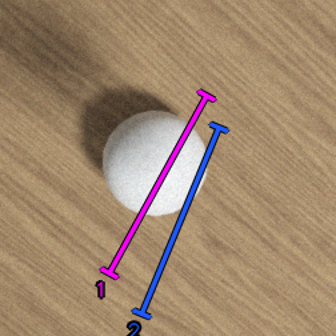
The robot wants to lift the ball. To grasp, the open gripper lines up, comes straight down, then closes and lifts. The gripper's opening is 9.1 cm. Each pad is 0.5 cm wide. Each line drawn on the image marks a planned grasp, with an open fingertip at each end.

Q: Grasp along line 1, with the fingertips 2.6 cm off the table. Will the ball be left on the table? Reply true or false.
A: false
